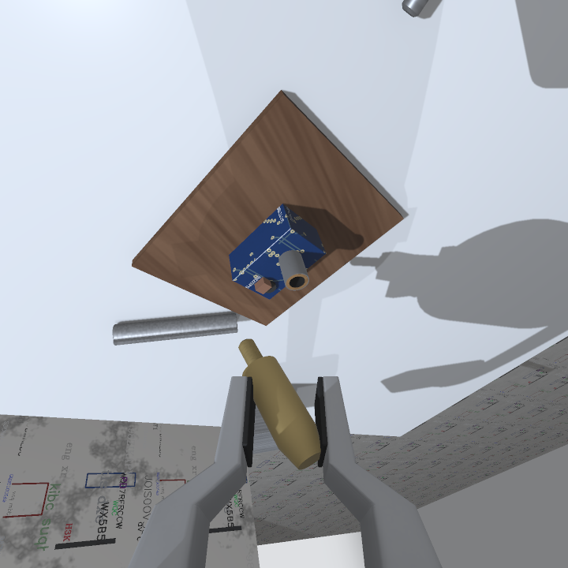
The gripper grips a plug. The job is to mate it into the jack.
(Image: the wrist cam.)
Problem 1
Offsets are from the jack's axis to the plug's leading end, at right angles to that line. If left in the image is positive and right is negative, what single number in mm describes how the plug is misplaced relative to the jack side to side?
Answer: +21.7 mm
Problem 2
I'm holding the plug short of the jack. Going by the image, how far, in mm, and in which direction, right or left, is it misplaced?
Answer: 21.7 mm, left
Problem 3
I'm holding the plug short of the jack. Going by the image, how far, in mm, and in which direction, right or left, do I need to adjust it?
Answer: 21.7 mm, right
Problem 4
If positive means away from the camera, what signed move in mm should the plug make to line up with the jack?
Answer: -5.0 mm
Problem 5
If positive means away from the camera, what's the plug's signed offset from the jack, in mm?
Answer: +5.0 mm
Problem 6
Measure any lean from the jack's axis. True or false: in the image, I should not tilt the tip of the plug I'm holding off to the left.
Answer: True
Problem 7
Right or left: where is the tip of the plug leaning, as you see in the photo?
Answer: left
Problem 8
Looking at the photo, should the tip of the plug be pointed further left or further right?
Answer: It should be pointed further right.
